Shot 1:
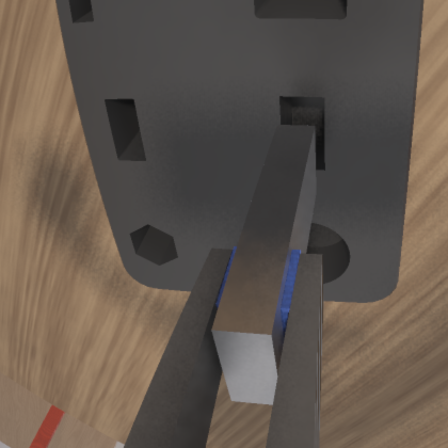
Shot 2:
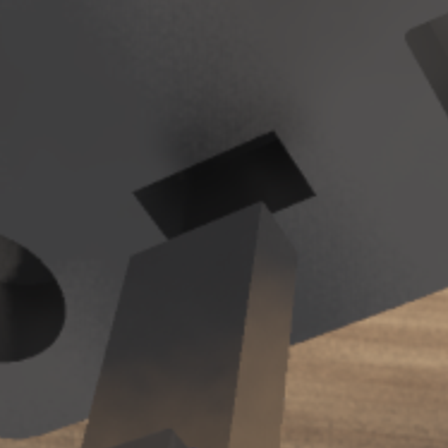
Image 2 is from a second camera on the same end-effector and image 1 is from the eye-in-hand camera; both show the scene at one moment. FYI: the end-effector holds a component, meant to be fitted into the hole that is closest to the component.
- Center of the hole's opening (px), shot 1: [302, 134]
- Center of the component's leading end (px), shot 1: [297, 160]
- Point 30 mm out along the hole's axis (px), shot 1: [286, 199]
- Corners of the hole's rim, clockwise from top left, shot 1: [279, 96], [324, 97], [325, 170], [283, 168]
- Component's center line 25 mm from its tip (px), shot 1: [282, 222]
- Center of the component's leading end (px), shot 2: [213, 254]
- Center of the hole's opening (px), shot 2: [223, 193]
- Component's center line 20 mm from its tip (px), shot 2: [194, 361]
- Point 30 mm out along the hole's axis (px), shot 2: [196, 341]
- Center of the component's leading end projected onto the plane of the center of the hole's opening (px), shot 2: [224, 195]
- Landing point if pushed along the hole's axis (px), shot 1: [303, 134]
